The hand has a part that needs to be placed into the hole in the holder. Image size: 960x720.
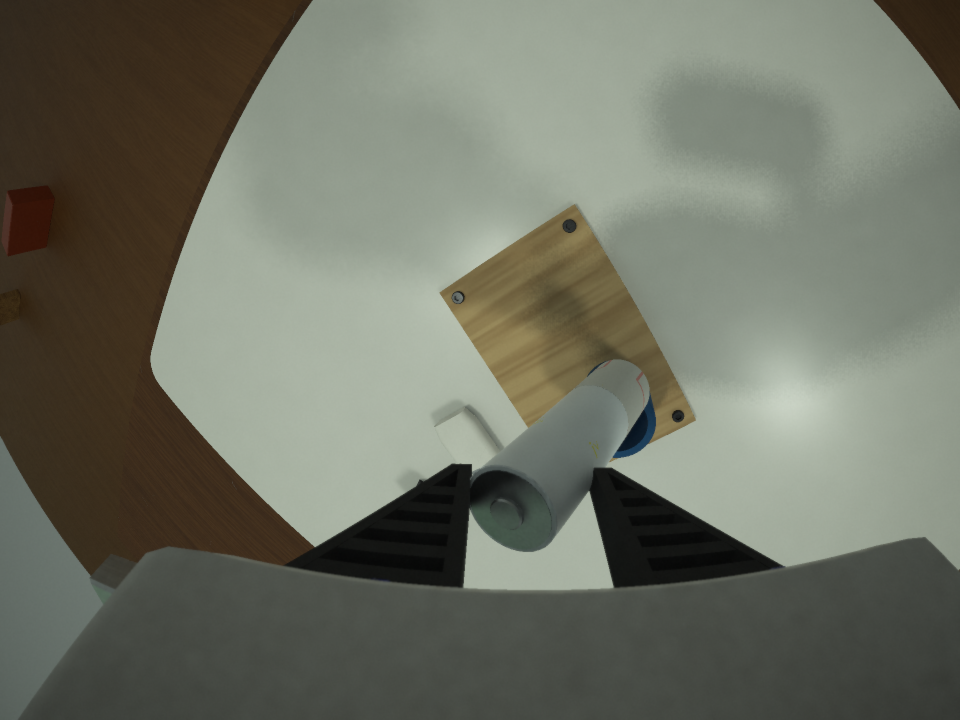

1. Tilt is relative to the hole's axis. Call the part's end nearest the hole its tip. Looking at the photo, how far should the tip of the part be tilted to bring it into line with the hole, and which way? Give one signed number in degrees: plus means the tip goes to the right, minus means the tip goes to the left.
-18°
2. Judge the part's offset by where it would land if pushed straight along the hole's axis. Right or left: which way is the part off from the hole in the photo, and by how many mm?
Right, 1.4 mm
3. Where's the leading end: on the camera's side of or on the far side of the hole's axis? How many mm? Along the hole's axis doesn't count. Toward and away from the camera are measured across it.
camera's side, 13.6 mm
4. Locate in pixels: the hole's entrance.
(617, 424)
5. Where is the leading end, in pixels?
(619, 389)
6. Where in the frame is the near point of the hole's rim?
(615, 396)
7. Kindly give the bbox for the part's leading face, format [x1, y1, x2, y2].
[591, 359, 649, 418]
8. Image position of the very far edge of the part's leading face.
(621, 418)
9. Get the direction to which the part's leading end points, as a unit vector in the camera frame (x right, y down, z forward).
[0.55, -0.27, 0.79]
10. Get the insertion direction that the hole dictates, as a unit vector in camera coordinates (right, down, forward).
[0.26, -0.31, 0.91]
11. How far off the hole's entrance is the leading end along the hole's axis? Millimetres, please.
4.3 mm
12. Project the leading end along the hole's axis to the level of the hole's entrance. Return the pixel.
(619, 383)
